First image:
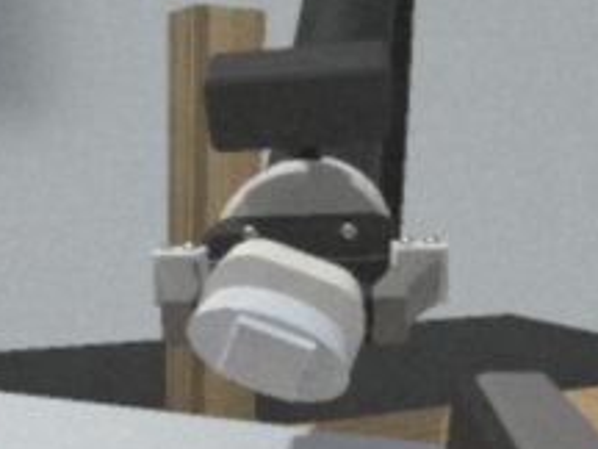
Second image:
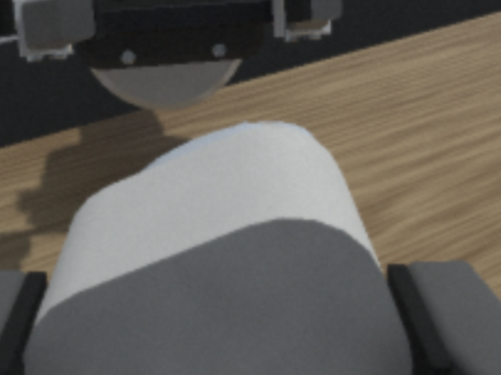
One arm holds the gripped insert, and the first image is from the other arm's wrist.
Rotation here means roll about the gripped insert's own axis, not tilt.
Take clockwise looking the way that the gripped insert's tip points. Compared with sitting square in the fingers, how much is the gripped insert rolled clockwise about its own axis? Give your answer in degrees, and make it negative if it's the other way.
-22

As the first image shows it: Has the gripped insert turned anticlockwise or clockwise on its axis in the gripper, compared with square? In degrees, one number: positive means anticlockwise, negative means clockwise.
-22

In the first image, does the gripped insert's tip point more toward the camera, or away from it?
Toward

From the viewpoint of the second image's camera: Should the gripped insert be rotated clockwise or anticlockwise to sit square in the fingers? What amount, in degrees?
22 degrees clockwise

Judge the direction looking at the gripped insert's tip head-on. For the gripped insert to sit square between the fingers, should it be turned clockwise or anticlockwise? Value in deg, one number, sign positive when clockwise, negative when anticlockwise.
-22
